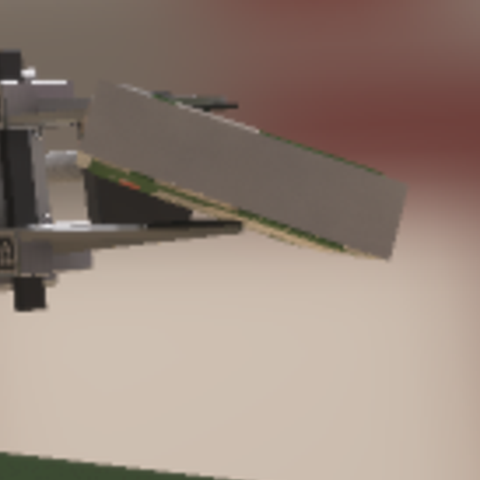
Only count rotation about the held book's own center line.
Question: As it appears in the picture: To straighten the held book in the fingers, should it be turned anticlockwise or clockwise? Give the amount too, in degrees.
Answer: Anticlockwise, 23°
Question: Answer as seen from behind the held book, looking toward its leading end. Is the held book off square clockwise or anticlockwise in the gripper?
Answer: Anticlockwise
